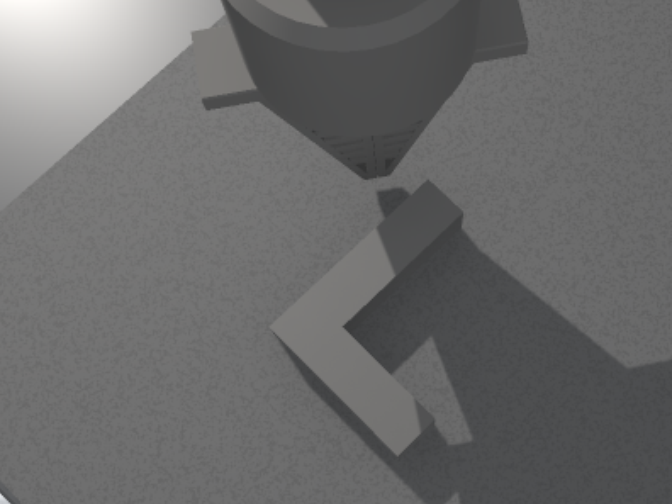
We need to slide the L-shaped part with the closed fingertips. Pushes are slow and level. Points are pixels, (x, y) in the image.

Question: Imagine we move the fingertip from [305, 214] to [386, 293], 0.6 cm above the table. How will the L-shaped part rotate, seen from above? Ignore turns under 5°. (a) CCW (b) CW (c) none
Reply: b
